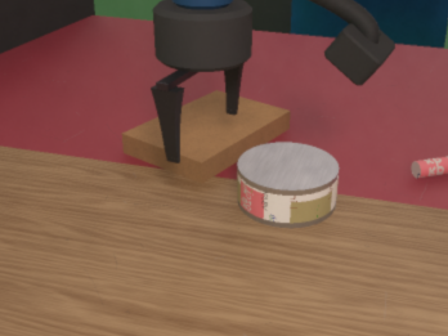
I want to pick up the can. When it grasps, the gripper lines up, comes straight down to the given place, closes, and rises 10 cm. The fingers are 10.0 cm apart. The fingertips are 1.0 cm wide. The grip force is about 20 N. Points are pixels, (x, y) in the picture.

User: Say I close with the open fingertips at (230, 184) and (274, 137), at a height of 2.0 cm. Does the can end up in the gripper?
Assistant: No
